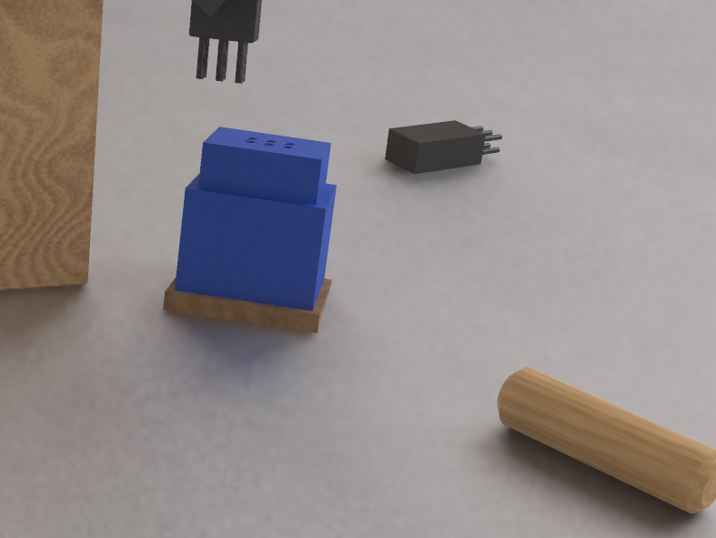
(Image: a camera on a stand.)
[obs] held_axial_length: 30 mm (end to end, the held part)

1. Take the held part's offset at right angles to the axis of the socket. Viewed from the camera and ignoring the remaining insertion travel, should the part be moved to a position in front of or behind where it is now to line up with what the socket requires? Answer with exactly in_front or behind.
behind
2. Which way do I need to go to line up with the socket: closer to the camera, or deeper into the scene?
Deeper into the scene.
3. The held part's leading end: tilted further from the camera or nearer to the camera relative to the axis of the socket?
nearer
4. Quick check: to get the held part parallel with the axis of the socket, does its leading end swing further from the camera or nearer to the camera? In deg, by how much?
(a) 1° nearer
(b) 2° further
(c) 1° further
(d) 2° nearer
b
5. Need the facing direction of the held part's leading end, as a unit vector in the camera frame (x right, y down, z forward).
[-0.11, 0.97, 0.23]
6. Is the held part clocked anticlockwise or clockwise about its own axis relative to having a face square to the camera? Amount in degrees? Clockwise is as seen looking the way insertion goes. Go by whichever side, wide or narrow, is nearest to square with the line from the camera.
7° clockwise
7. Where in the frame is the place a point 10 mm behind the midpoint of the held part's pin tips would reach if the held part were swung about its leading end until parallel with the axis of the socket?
[226, 24]
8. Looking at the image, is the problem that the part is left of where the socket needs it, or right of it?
It's left of it.
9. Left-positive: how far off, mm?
10 mm
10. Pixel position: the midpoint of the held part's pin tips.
[220, 79]
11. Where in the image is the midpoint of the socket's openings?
[269, 142]
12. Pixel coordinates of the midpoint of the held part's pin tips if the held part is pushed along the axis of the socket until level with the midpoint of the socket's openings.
[213, 141]
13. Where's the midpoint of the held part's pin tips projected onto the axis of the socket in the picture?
[276, 82]
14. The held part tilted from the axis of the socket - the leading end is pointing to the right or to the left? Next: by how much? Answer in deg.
1° right
